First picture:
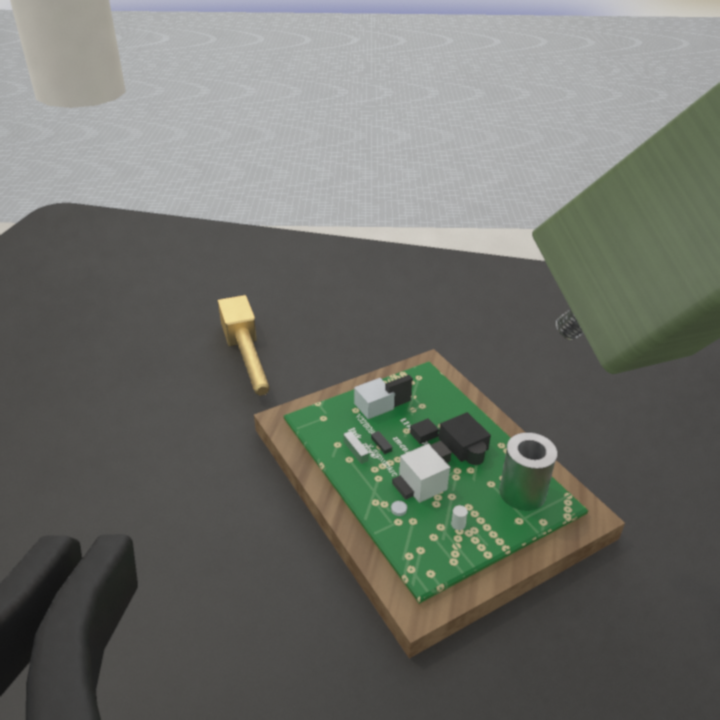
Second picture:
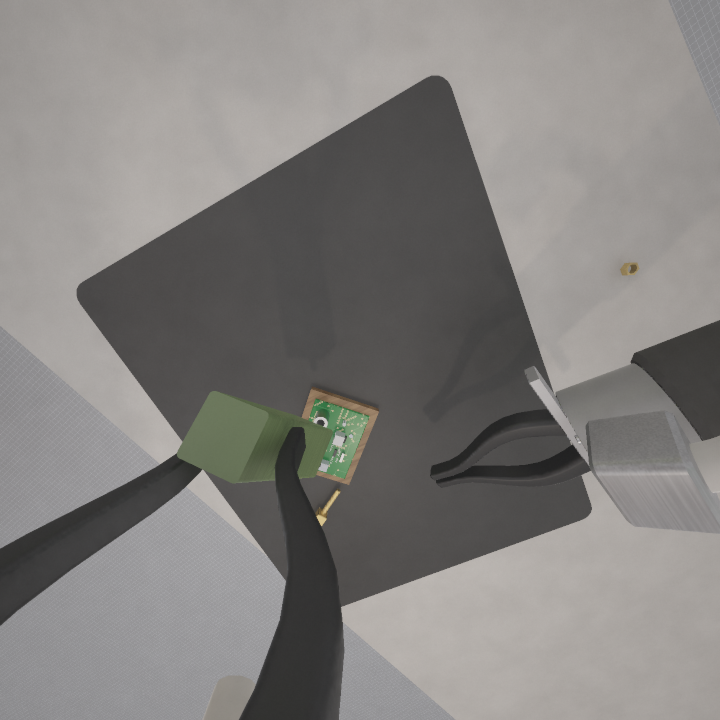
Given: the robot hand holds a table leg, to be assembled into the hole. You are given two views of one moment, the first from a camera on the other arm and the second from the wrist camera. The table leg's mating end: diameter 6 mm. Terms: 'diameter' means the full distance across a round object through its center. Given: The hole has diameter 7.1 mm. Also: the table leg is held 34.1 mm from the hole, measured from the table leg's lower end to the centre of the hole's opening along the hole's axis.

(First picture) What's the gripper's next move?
Swing the table leg's back end 33 deg left and 9 deg farther from the camera, pivoting on its tip. Move the table leg 0.1 cm left and 0.4 cm closer to the camera. Then push it straight in.
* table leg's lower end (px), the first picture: (565, 329)
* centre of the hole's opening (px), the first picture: (532, 449)
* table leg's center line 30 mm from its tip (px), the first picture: (677, 250)
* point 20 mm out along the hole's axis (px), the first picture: (545, 387)
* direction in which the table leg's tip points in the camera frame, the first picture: [-0.48, 0.46, 0.74]
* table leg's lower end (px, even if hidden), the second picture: (308, 445)
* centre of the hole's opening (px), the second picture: (320, 423)
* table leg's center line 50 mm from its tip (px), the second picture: (285, 442)
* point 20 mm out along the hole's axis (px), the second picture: (317, 435)
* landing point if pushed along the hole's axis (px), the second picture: (315, 423)
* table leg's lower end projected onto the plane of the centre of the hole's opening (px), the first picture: (540, 440)
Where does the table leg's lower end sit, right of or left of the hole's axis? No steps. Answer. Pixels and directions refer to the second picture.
left
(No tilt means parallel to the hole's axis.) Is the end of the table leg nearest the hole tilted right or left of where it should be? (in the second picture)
right
